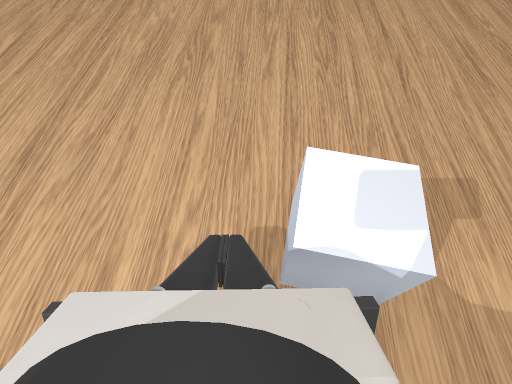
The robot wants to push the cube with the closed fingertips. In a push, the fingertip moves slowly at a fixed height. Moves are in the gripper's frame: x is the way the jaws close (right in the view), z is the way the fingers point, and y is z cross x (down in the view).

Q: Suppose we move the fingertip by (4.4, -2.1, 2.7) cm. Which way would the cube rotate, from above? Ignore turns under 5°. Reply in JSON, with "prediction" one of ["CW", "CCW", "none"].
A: {"prediction": "CW"}
